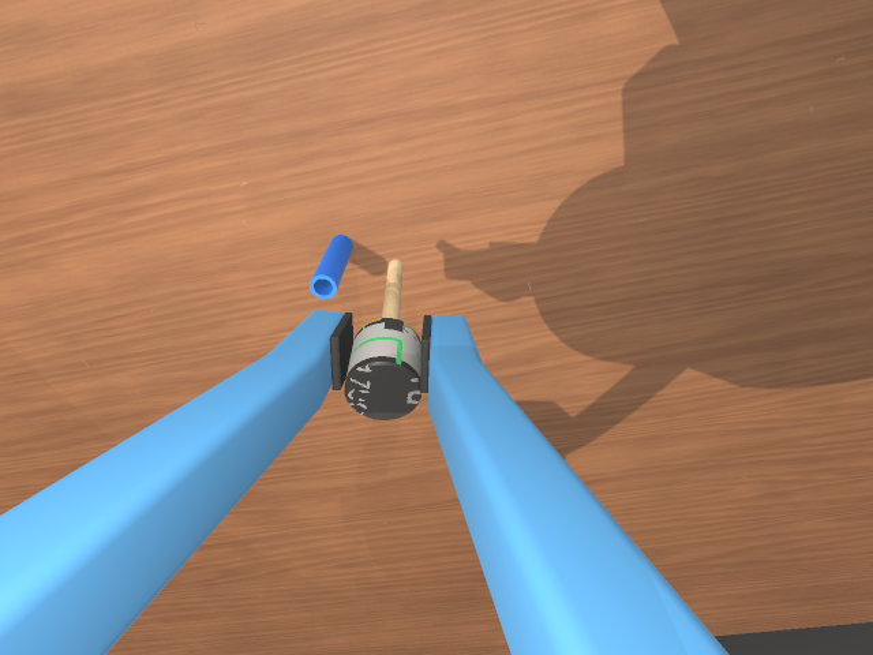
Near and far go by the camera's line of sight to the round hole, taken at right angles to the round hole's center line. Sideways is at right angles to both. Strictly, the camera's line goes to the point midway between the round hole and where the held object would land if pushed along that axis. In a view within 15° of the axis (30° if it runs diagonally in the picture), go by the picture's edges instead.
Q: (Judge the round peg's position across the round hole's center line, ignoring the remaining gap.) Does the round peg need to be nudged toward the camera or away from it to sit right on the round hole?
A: Away from it

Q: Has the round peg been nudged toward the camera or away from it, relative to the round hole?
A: Toward it

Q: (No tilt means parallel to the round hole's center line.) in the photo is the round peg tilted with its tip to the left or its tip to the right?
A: left

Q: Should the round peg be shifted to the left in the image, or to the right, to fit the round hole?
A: It should be shifted to the left.

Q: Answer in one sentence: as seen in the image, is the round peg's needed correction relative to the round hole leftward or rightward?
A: Its needed correction is leftward.

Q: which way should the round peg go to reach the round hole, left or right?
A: left
